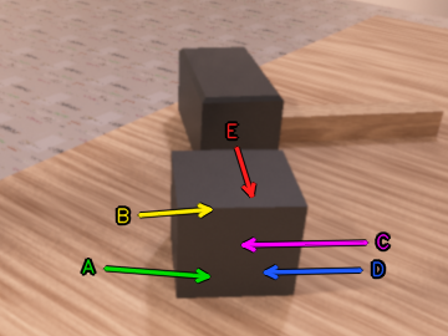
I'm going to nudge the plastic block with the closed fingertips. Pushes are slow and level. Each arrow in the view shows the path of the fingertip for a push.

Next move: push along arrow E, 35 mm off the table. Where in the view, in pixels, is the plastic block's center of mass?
(231, 221)

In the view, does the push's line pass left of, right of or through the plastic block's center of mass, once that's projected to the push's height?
Right of it

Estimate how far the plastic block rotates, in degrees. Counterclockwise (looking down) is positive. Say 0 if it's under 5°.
-19
